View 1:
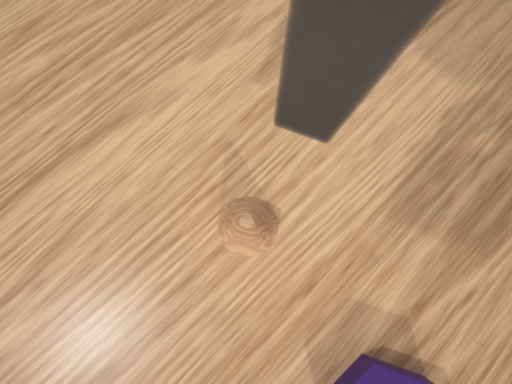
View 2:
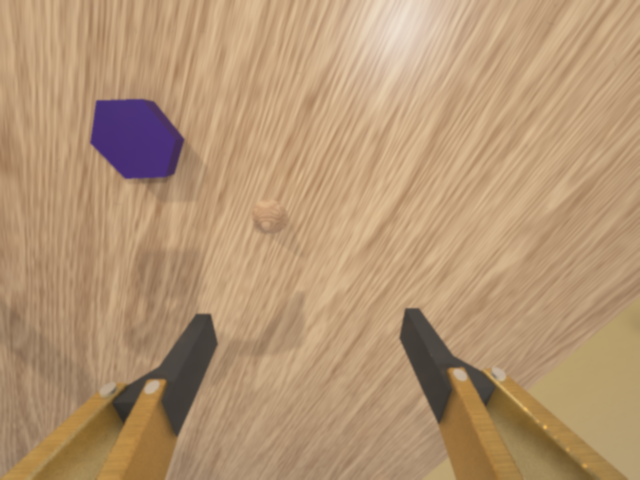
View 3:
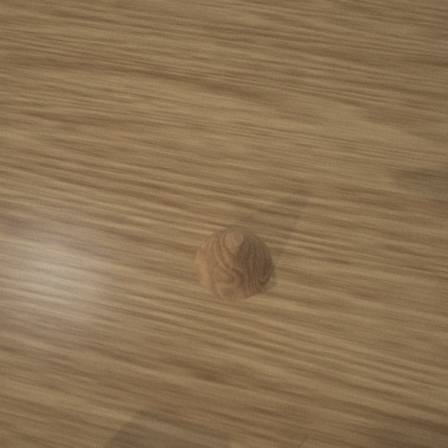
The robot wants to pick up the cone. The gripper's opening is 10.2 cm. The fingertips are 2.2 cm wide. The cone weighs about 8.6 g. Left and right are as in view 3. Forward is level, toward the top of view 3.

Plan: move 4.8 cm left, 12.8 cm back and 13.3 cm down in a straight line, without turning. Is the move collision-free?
Yes
